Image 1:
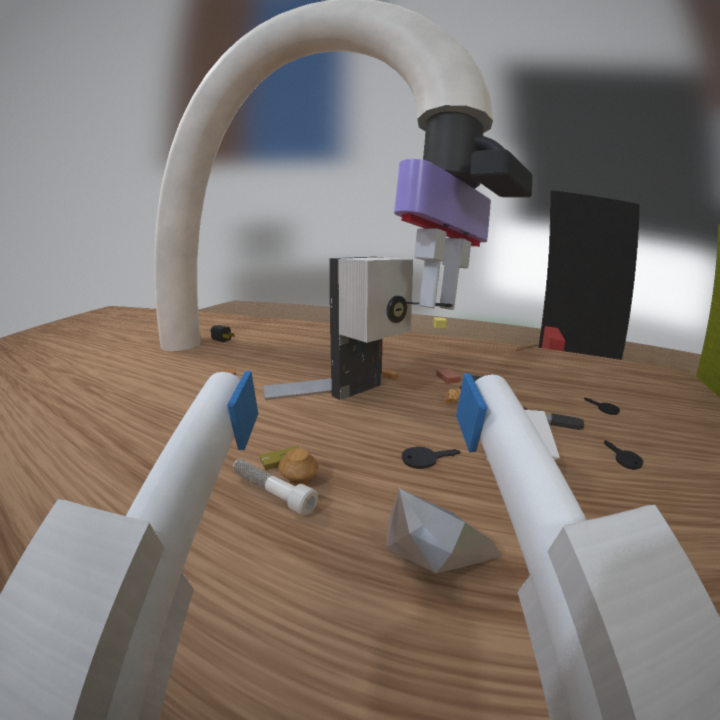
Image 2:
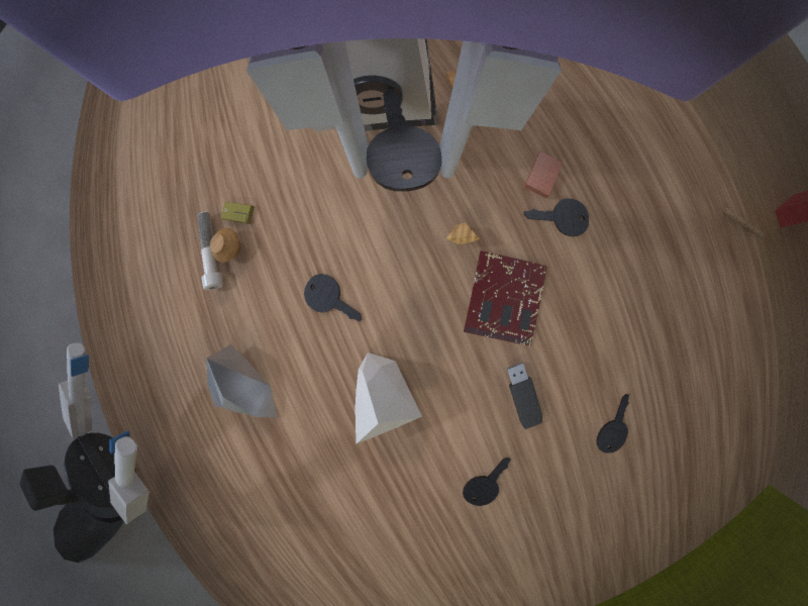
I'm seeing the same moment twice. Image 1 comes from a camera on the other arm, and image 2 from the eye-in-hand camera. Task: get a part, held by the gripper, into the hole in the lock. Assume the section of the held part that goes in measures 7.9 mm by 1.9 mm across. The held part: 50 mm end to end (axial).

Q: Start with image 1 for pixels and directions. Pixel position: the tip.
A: (405, 302)
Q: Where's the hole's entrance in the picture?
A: (398, 309)
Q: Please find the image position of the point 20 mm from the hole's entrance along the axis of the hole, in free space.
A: (414, 312)
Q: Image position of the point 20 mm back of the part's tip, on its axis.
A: (423, 303)
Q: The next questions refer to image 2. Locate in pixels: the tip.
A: (391, 90)
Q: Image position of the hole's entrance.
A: (372, 99)
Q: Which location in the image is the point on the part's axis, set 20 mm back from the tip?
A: (398, 124)
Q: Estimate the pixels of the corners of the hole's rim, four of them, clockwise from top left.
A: (362, 99), (380, 96), (381, 99), (363, 101)
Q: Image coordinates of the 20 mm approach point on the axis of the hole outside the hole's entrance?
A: (370, 136)
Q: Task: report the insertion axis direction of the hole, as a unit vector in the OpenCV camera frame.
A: [0.00, -1.00, -0.01]
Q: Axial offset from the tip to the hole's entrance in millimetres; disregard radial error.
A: 0 mm
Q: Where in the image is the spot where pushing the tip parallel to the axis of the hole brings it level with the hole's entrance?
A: (391, 89)
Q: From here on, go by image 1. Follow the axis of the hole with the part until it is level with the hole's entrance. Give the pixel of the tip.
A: (405, 302)
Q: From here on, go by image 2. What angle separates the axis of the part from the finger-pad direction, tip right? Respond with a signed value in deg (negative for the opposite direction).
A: -8
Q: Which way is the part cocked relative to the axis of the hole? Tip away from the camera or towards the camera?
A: away
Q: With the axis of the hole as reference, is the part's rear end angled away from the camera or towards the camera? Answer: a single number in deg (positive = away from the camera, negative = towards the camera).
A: -7
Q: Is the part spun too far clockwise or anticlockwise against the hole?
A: clockwise
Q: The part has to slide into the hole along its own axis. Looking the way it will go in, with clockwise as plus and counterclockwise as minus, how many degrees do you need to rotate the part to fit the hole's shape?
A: -9°
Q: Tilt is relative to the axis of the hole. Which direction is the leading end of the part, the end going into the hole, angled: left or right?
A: left
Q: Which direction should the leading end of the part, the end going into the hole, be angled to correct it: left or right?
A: right
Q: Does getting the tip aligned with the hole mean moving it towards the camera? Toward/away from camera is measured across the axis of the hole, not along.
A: no
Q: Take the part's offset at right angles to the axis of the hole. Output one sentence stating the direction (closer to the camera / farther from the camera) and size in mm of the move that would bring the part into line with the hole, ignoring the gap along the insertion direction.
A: Move it 8 mm farther from the camera.
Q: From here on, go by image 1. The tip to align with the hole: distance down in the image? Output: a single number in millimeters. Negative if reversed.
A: +8
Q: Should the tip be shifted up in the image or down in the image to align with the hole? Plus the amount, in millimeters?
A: 8 mm down
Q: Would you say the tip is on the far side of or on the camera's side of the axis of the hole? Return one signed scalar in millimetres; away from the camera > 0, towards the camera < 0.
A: +8
